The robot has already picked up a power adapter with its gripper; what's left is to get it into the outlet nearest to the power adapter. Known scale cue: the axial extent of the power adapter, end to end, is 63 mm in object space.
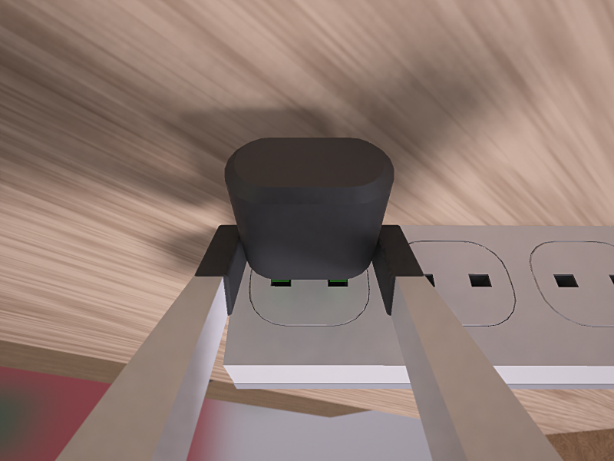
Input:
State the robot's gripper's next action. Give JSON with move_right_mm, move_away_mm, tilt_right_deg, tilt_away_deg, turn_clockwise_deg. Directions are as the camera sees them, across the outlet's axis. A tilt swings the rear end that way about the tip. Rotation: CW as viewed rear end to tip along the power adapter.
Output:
{"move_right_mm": 0.0, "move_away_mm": -0.1, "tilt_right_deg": 0, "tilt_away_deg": 0, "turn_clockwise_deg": 0}
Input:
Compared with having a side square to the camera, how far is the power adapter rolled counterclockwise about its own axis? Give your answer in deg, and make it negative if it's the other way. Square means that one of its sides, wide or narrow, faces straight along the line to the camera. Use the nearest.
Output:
0
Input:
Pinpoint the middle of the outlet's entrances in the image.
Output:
(309, 279)
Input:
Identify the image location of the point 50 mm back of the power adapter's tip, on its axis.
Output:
(309, 193)
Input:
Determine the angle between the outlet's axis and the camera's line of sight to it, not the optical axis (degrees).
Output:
27°
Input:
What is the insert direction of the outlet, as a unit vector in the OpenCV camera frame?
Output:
[-0.01, 0.58, 0.81]
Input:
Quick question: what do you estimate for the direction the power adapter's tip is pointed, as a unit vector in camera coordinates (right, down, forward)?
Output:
[0.00, 0.58, 0.81]
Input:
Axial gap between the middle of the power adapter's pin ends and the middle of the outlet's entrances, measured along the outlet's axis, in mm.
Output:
1.4 mm
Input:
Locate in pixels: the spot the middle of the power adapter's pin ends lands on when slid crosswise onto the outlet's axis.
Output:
(309, 278)
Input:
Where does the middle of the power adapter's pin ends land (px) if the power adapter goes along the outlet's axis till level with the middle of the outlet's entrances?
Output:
(309, 279)
